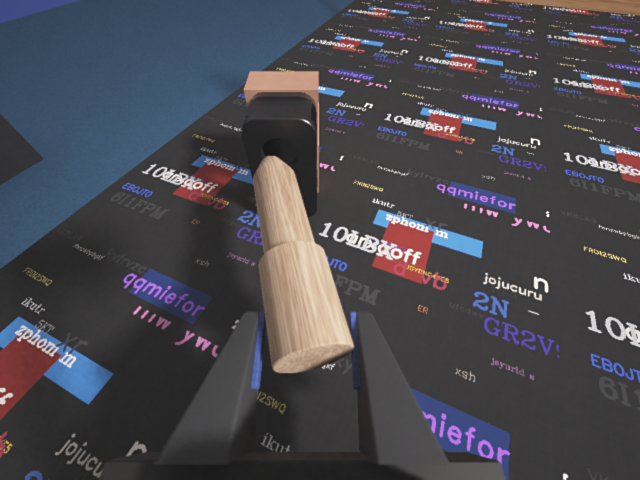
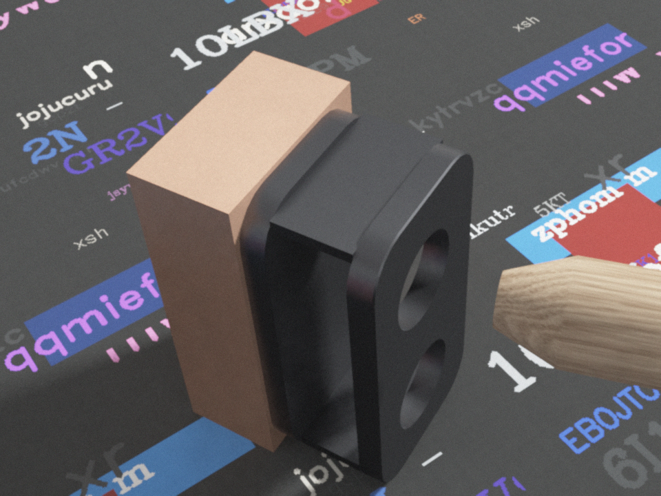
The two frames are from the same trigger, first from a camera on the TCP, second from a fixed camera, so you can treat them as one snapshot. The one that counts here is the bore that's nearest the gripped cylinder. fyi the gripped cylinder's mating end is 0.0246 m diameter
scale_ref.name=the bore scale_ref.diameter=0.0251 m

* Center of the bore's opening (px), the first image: (279, 154)
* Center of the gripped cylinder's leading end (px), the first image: (271, 164)
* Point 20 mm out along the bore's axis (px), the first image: (277, 174)
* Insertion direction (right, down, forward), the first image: [0.00, -0.80, 0.60]
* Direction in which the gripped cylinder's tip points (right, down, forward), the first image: [-0.24, -0.78, 0.58]
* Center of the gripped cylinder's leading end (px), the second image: (498, 299)
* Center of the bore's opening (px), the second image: (424, 279)
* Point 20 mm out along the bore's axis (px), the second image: (504, 311)
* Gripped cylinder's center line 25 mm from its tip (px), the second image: (616, 321)
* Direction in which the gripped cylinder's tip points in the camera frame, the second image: [-0.95, -0.18, 0.25]
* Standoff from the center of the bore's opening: 19.4 mm
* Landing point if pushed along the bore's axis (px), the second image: (418, 267)
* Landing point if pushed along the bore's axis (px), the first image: (274, 145)
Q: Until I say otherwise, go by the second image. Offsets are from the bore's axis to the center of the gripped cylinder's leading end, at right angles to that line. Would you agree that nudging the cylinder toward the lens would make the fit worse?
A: Yes
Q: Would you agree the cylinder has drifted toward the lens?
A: Yes
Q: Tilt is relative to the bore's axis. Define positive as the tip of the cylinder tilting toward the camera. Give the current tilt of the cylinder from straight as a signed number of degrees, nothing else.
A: 8.6
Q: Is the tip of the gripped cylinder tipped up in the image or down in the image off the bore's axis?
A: Down
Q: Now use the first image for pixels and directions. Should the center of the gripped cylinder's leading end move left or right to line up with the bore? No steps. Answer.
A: Right
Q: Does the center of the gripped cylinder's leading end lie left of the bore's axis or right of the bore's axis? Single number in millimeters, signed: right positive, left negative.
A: -4.5
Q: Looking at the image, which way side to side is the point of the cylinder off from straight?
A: Left
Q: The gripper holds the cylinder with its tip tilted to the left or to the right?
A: The tip is tilted to the left.
